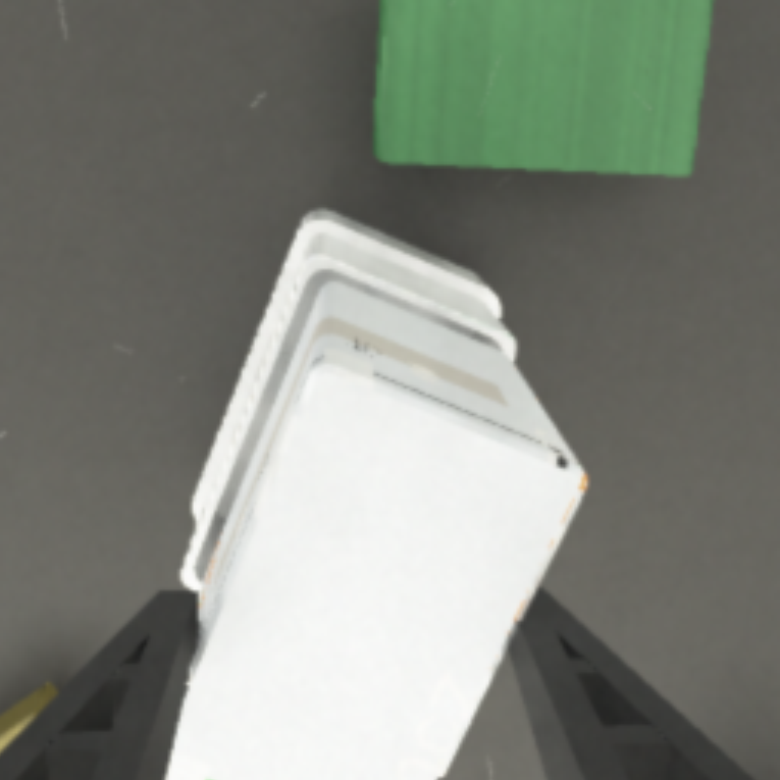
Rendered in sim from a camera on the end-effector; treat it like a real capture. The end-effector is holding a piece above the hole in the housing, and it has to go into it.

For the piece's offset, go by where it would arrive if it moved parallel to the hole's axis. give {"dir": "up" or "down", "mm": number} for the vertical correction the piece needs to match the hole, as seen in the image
{"dir": "down", "mm": 0.9}
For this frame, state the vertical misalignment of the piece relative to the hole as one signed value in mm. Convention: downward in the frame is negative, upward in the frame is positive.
+0.9 mm
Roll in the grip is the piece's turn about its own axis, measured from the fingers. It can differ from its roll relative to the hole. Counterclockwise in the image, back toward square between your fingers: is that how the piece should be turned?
Yes
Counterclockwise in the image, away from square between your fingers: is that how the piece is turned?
No
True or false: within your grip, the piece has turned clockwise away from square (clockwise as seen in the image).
True
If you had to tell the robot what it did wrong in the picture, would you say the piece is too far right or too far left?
I'd say it's too far right.
